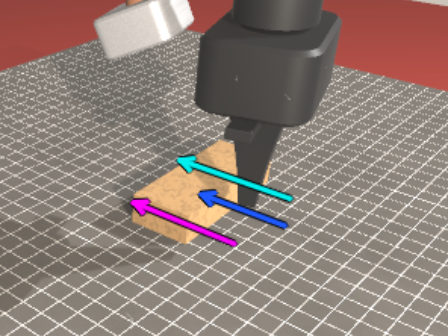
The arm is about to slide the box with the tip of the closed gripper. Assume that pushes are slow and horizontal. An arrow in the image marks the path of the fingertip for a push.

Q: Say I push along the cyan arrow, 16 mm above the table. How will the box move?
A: It slides, and turns counterclockwise by about 50° (seen from above).

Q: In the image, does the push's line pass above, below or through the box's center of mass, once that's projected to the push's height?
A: Above it

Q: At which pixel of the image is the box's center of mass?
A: [204, 187]

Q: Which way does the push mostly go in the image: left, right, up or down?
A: left
